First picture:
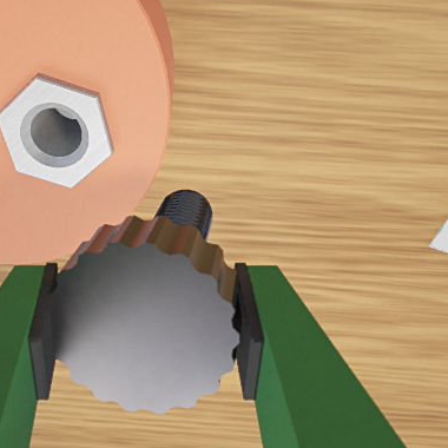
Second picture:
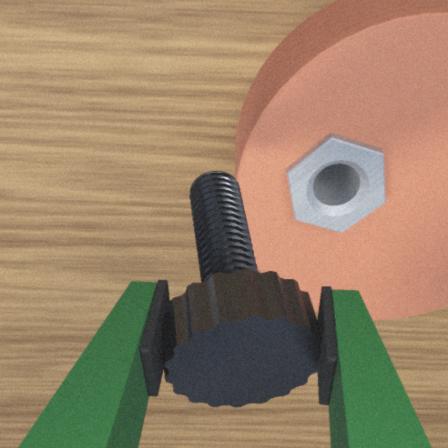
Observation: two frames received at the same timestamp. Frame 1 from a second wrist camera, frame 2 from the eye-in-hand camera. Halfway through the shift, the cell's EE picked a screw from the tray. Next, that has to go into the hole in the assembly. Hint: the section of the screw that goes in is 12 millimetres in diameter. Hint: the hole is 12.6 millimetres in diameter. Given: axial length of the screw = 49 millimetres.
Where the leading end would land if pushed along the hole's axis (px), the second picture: [216, 155]
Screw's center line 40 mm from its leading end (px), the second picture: [238, 327]
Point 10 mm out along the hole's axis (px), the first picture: [45, 153]
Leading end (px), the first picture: [186, 213]

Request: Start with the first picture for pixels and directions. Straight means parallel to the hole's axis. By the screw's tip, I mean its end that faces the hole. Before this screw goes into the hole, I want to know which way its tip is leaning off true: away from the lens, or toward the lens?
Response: Away from the lens
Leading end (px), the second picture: [214, 190]
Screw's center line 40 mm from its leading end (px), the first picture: [150, 303]
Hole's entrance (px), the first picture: [54, 136]

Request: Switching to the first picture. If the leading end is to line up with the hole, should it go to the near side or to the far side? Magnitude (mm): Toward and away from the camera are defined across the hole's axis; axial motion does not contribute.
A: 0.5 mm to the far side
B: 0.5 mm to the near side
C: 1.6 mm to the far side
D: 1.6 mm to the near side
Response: D

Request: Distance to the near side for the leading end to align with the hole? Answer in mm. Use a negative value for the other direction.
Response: 1.6
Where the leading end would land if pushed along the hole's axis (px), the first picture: [187, 177]
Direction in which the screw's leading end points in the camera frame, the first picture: [0.20, -0.39, 0.90]
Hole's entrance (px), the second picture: [337, 189]
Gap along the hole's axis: 17.6 mm

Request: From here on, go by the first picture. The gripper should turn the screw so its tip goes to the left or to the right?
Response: So the tip goes to the left.

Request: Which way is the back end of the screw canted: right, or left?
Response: It's canted left.
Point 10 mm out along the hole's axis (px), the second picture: [342, 209]

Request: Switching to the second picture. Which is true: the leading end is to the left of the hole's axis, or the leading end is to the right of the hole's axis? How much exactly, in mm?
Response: Left, 30.0 mm

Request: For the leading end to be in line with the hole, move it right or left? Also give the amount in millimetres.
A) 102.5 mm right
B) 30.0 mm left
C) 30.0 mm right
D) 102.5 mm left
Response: C
